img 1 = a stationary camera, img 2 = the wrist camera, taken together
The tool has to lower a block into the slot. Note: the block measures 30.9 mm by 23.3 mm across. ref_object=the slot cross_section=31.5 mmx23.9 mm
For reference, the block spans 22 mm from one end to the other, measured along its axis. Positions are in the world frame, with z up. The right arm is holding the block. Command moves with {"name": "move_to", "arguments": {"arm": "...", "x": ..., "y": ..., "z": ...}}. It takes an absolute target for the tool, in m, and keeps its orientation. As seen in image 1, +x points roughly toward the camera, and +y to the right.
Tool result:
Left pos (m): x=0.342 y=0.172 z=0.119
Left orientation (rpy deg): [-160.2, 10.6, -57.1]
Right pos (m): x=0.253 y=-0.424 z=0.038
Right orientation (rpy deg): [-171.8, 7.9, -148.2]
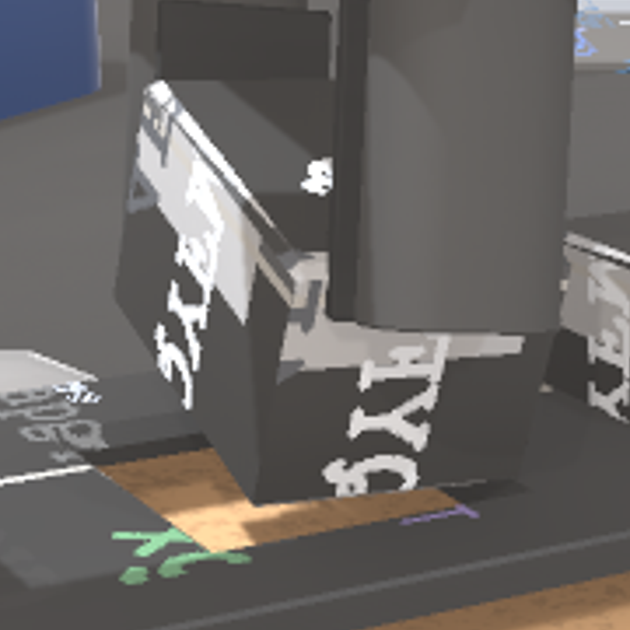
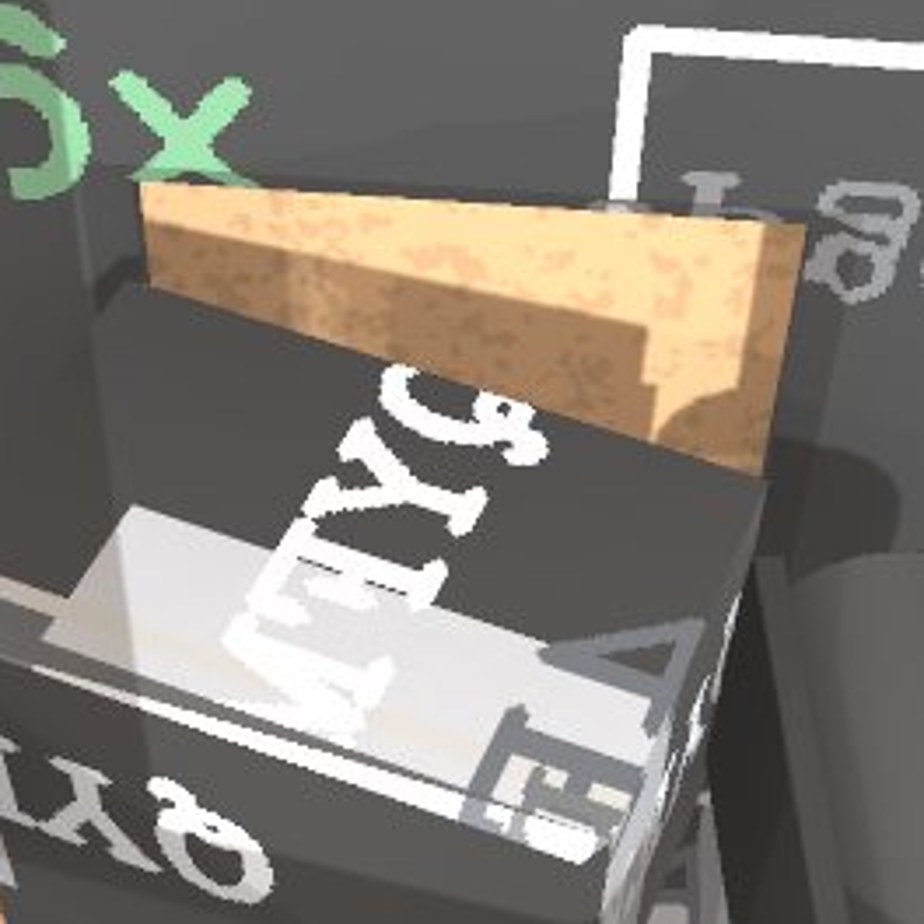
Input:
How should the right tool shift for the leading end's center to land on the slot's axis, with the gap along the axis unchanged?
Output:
{"name": "move_to", "arguments": {"arm": "right", "x": 0.254, "y": -0.426, "z": 0.038}}

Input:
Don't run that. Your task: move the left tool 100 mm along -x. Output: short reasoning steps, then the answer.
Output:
Now at x=0.342 y=0.172 z=0.119
Move by x=-0.100 y=0.000 z=0.000
x: 0.342 - 0.100 = 0.242
y: 0.172 + 0.000 = 0.172
z: 0.119 + 0.000 = 0.119
So: {"name": "move_to", "arguments": {"arm": "left", "x": 0.242, "y": 0.172, "z": 0.119}}
